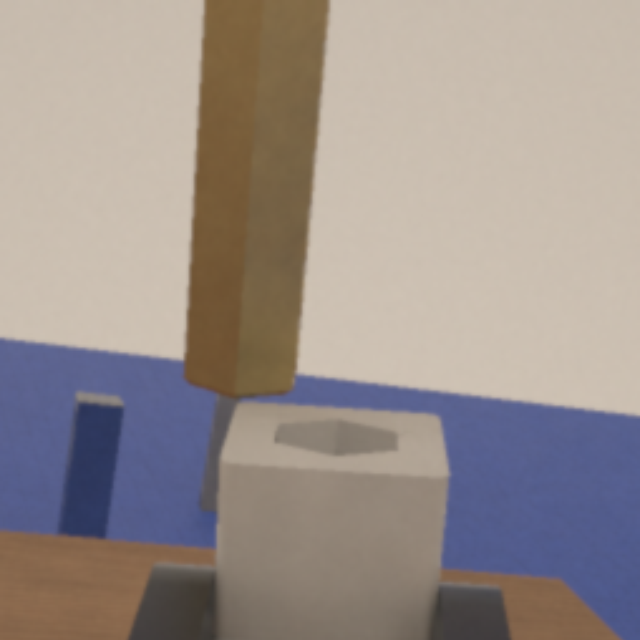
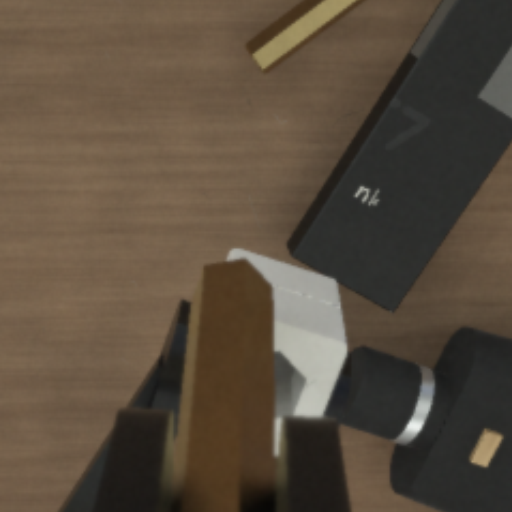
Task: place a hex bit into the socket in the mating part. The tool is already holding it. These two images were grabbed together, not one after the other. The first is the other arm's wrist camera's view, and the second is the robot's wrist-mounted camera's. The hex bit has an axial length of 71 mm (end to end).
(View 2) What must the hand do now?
Tilt the hex bit's rear end 6 degrees toward the viewer, pivoting on its tip. Move the hex bit 4 mm to the right and 12 mm away from the viewer. Then push it straight in.
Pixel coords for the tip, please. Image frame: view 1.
[240, 380]
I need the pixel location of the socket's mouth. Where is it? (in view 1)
[336, 436]
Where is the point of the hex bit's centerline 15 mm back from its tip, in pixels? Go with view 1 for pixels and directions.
[255, 184]
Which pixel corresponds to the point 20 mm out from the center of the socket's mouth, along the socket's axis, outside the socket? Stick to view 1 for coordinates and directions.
[356, 143]
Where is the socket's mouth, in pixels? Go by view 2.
[266, 387]
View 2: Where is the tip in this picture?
[232, 292]
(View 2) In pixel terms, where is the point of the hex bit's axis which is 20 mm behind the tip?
[228, 375]
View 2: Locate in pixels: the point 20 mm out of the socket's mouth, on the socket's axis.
[266, 460]
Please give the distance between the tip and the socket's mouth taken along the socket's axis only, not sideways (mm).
1
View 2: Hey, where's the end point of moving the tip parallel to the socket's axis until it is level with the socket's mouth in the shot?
[232, 289]
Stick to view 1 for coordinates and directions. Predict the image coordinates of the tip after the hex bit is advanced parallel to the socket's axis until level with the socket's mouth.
[239, 394]
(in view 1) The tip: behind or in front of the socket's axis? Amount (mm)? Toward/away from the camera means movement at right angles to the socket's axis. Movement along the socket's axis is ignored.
11 mm behind
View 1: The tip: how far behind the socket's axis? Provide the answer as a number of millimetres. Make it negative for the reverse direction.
11
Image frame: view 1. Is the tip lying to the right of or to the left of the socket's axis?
Left
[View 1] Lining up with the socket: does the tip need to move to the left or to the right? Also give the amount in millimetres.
7 mm right
